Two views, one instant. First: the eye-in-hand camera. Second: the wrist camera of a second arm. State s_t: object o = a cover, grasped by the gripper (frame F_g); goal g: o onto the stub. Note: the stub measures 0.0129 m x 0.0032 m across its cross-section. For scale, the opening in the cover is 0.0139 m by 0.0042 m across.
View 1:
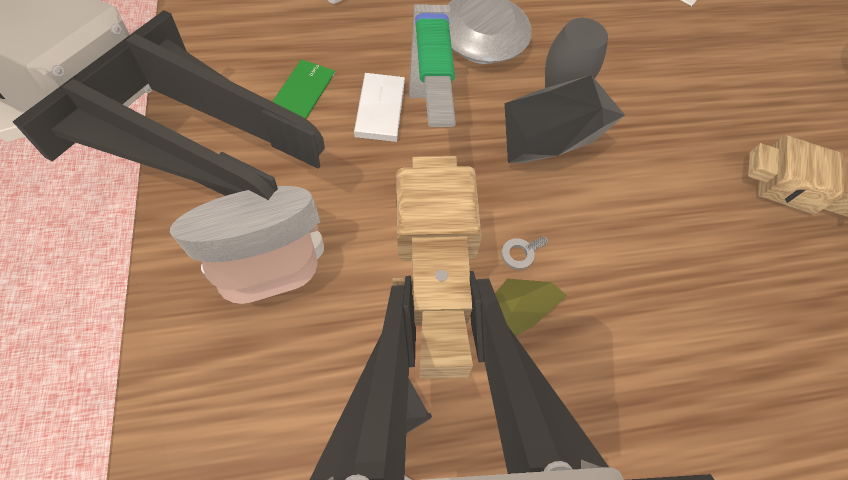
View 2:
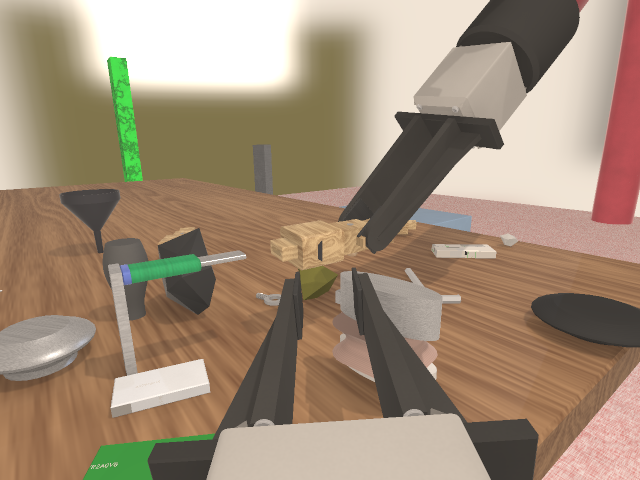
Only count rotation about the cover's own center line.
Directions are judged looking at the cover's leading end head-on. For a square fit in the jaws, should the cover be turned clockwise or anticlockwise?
Clockwise
